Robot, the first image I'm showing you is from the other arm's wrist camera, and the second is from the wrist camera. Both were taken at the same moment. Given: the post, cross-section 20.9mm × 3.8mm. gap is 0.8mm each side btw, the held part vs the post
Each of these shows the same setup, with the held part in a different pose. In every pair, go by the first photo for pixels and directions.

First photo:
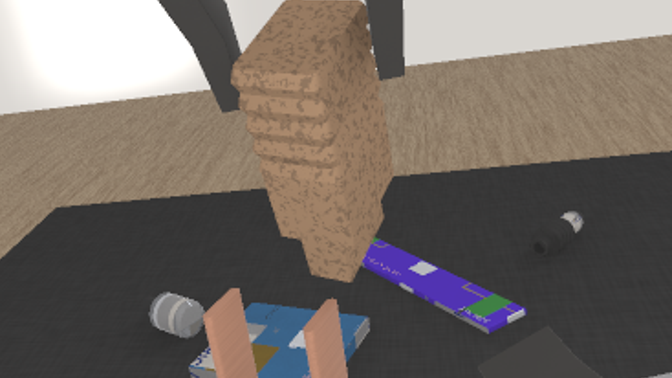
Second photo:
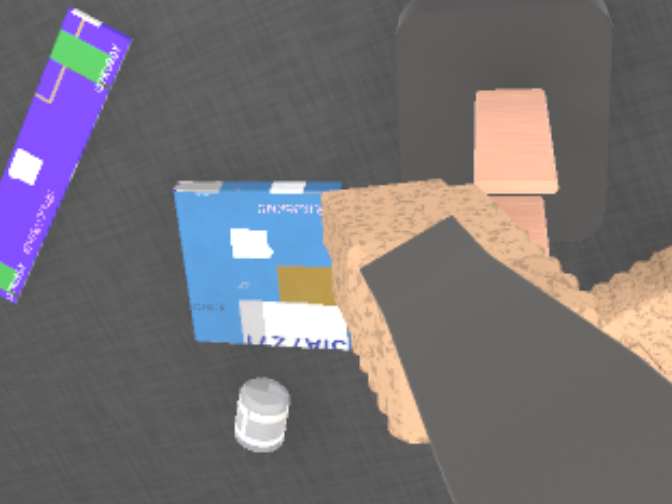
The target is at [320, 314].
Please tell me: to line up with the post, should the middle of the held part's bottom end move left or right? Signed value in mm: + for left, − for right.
13
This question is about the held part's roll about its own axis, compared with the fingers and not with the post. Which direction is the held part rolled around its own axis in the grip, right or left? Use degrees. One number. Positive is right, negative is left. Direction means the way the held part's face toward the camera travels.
-27
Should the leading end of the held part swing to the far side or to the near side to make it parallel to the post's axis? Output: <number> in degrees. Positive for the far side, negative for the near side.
-20
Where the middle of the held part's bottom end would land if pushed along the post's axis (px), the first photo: [351, 265]
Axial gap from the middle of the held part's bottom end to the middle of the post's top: 8 mm

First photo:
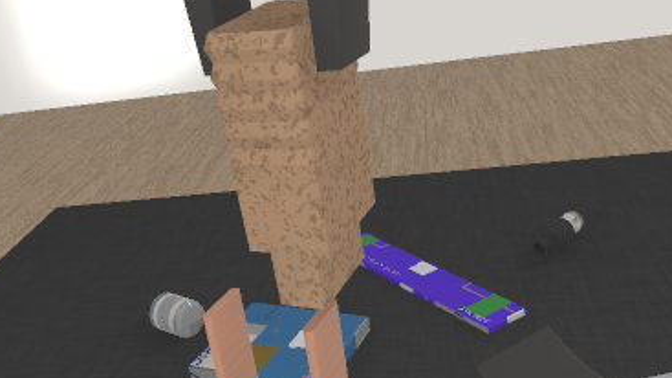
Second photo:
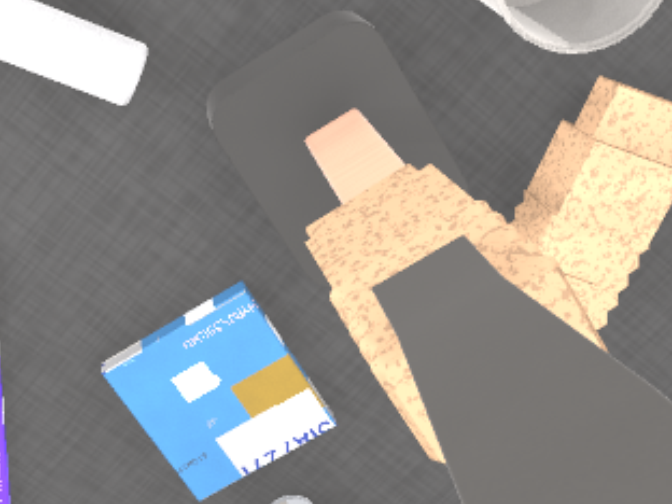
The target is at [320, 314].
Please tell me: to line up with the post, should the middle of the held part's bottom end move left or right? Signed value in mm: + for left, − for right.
3
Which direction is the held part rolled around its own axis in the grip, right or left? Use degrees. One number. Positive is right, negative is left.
0
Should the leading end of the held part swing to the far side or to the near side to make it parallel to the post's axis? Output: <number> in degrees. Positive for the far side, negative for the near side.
-3
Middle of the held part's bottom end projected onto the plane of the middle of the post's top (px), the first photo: [328, 305]
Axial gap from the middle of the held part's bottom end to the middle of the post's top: 10 mm

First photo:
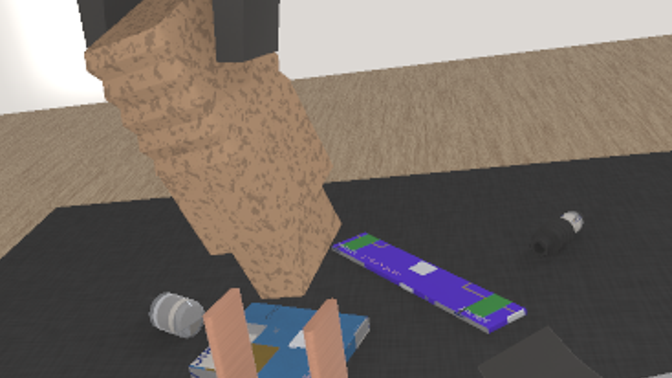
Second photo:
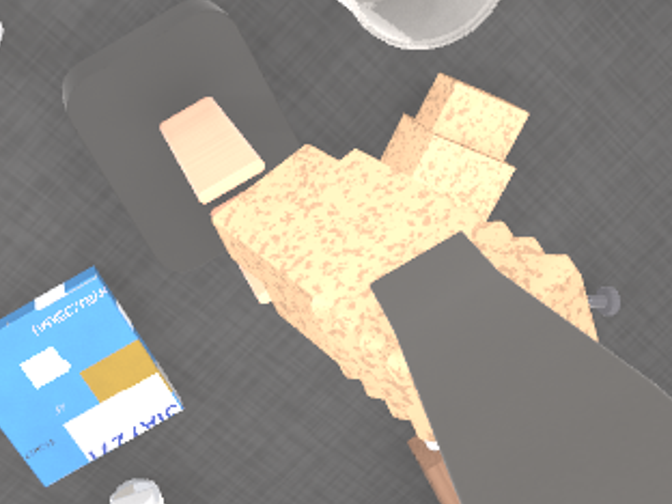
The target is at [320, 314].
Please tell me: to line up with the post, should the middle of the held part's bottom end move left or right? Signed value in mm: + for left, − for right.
-3
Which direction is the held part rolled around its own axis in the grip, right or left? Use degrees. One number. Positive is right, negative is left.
-1
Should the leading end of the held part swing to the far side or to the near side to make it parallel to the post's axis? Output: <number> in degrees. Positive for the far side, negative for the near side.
-7
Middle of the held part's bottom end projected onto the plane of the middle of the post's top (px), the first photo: [313, 323]
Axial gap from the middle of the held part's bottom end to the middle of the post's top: 22 mm

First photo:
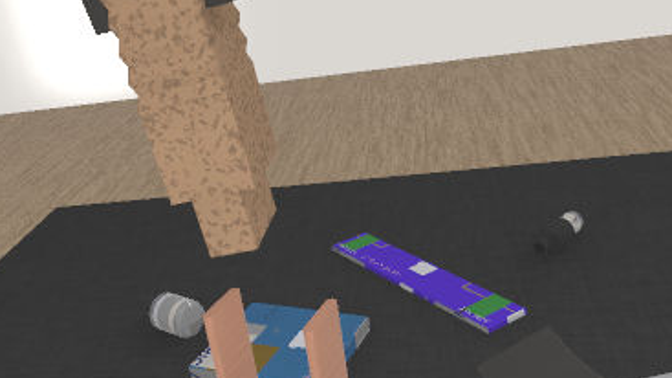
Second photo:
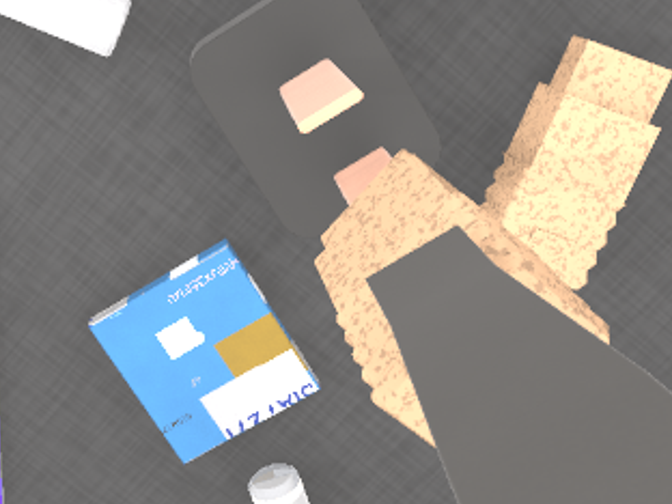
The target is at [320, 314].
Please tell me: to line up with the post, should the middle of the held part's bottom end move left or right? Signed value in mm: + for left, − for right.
-19
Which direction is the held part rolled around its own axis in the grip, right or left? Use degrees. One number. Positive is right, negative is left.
18
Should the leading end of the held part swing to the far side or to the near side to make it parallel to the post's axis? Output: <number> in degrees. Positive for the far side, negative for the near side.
3
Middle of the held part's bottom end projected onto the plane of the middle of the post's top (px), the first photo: [259, 302]
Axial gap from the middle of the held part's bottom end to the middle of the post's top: 26 mm

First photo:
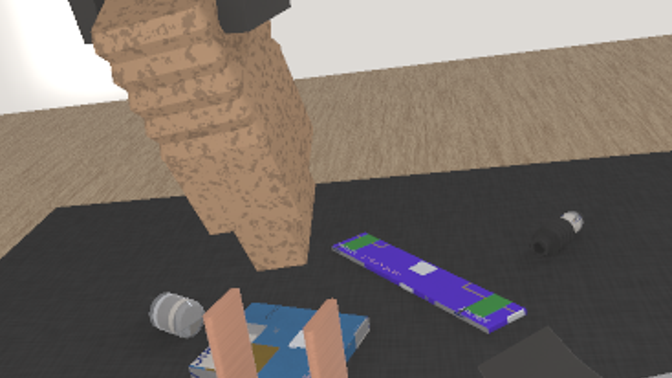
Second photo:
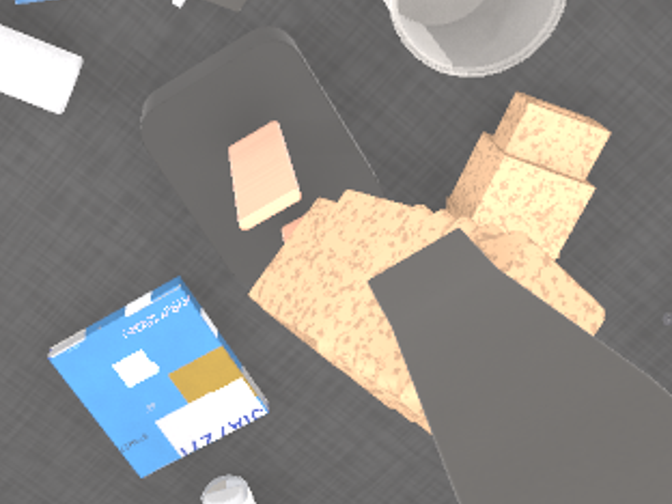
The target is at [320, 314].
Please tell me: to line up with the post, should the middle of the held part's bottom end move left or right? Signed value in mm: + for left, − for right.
-6
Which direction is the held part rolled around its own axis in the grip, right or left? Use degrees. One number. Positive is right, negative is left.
16
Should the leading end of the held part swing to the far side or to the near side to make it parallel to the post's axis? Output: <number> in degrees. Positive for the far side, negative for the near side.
-21
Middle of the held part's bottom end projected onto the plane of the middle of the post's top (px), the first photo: [303, 320]
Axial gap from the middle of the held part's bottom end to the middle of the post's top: 33 mm

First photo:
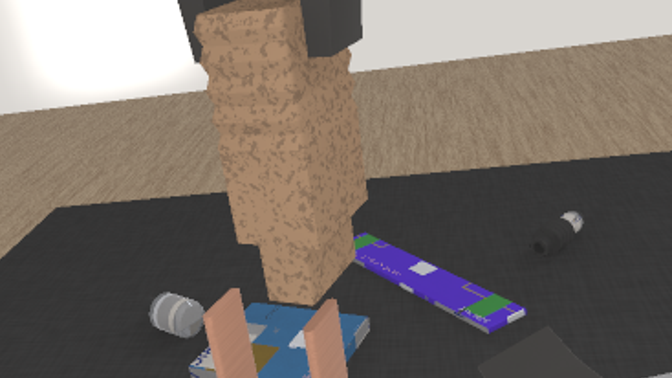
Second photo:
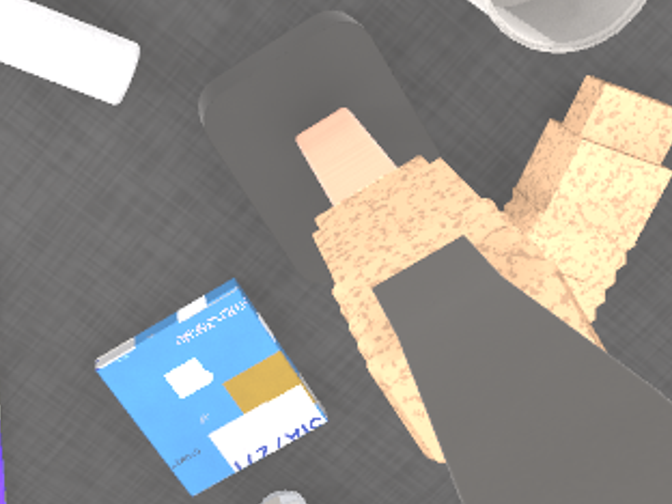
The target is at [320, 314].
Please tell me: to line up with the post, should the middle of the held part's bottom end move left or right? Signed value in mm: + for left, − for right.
0
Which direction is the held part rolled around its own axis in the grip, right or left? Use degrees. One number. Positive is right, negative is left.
0
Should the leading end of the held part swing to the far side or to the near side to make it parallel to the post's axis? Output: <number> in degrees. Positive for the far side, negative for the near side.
0
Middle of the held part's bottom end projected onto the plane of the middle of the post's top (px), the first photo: [320, 314]
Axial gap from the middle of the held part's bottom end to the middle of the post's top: 14 mm
